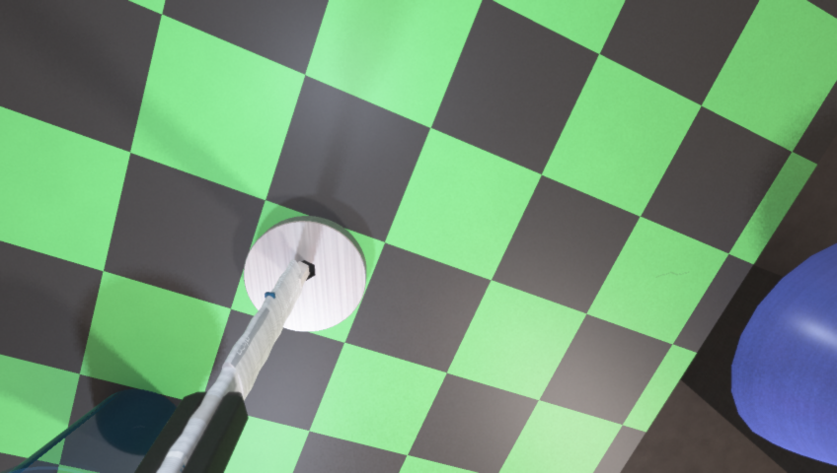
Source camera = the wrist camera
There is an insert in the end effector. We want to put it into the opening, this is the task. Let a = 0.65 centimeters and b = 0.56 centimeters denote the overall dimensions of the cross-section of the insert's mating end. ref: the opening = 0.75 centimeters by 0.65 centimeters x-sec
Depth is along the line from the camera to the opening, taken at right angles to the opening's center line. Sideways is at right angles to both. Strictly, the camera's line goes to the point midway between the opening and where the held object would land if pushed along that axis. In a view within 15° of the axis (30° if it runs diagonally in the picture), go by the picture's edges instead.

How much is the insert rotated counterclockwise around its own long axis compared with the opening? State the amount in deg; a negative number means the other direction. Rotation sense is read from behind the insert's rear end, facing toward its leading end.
-1
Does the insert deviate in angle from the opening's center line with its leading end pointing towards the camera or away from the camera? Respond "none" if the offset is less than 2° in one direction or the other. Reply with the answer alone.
towards
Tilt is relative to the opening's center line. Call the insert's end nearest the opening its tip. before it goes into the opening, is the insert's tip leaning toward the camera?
yes
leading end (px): (301, 269)
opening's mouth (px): (305, 270)
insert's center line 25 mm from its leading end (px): (275, 313)
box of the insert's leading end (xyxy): [292, 261, 309, 276]
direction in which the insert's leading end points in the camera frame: [0.02, -0.40, 0.91]
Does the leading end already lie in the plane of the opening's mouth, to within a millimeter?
yes
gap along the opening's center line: 0.6 mm
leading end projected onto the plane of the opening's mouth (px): (301, 268)
